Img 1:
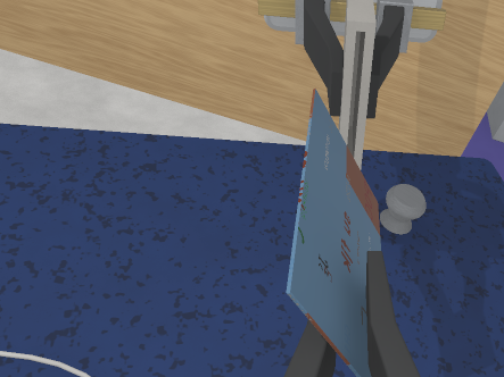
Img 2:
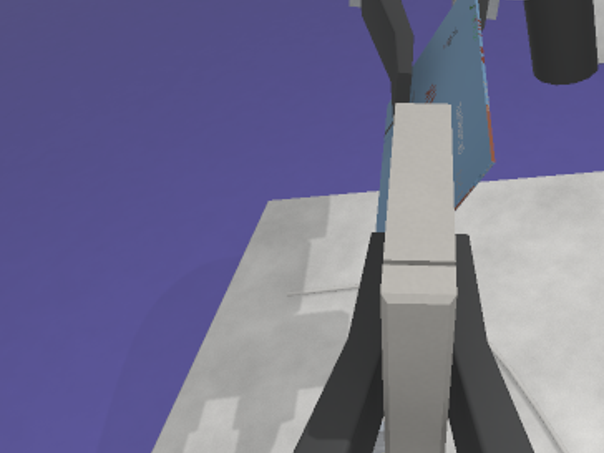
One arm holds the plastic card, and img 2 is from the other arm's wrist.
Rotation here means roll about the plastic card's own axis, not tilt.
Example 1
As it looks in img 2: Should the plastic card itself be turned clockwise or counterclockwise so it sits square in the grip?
counterclockwise

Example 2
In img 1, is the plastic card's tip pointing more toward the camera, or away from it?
away
